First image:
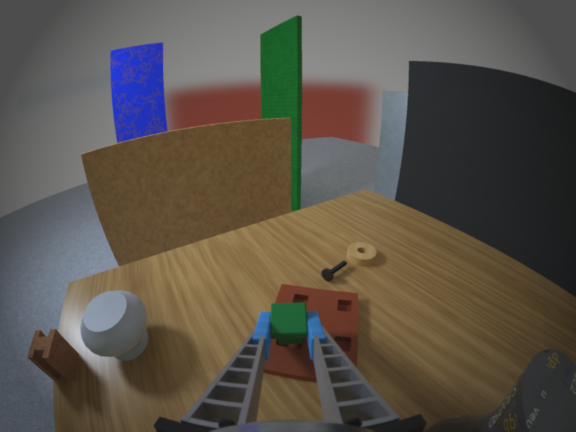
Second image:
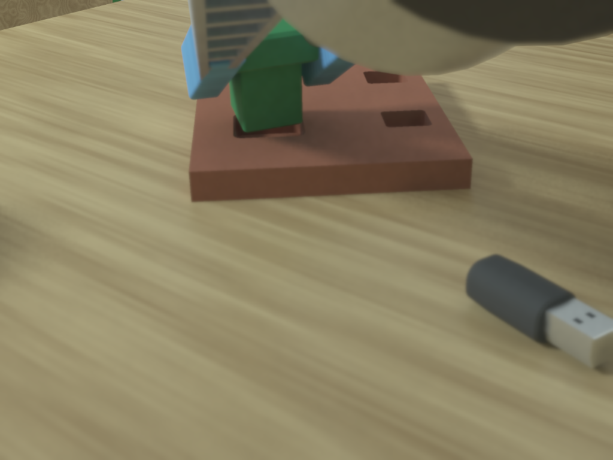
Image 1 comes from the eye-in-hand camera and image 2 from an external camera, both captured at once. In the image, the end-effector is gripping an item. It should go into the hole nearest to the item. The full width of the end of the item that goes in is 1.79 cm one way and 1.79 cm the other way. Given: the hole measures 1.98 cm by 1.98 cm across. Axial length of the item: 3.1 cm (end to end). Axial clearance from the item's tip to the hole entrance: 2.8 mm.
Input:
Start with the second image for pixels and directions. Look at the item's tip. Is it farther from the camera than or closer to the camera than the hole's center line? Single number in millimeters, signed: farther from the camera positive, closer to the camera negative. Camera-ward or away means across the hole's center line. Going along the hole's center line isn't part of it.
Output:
0.5
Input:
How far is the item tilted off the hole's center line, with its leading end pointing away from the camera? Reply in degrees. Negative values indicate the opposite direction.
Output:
10
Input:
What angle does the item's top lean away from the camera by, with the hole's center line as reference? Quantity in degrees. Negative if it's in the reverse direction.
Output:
-10
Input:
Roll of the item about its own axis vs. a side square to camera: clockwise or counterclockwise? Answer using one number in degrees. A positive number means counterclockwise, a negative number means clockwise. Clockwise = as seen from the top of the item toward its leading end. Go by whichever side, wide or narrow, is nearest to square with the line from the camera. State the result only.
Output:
14
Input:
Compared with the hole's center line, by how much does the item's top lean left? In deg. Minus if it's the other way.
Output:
0
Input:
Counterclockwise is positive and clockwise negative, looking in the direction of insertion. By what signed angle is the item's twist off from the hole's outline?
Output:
+13°
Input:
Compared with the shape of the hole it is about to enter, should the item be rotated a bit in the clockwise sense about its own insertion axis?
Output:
Yes
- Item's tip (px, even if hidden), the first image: (290, 334)
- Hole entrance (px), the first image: (291, 336)
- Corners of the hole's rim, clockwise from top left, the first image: (281, 325), (305, 329), (300, 349), (275, 344)
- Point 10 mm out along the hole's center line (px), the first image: (291, 330)
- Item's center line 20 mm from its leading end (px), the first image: (289, 324)
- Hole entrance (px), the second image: (268, 124)
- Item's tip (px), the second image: (266, 115)
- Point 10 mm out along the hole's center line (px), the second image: (267, 92)
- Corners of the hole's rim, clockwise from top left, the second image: (235, 114), (299, 111), (303, 134), (235, 137)
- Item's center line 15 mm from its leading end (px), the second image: (264, 69)
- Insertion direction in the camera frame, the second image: [0.02, 0.89, 0.46]
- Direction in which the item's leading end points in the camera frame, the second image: [0.01, 0.80, 0.60]
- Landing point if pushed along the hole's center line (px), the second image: (266, 123)
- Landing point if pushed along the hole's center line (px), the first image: (290, 336)
